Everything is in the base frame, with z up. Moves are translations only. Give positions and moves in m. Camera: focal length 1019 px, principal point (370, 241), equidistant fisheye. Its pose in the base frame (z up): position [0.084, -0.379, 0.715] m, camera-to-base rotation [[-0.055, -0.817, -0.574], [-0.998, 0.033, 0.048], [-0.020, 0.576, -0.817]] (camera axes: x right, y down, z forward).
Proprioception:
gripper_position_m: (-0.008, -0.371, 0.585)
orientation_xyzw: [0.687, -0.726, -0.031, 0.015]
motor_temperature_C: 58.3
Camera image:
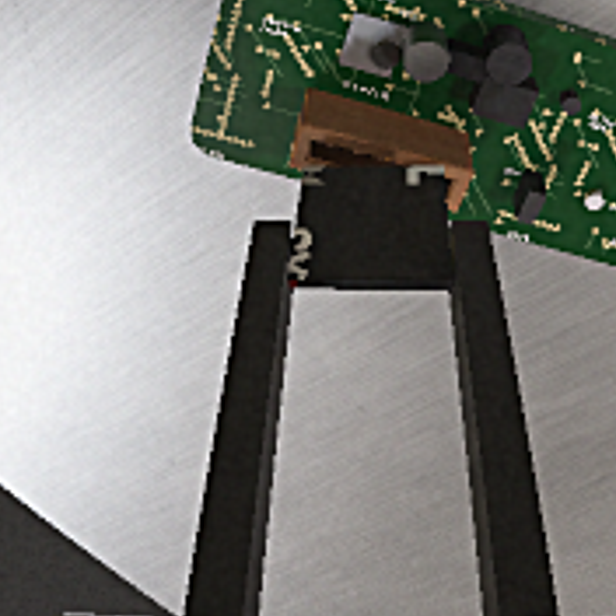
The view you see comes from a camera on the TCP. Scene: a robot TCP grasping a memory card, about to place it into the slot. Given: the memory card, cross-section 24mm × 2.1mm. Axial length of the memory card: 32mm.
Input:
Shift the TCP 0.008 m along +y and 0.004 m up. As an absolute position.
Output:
(-0.008, -0.363, 0.589)
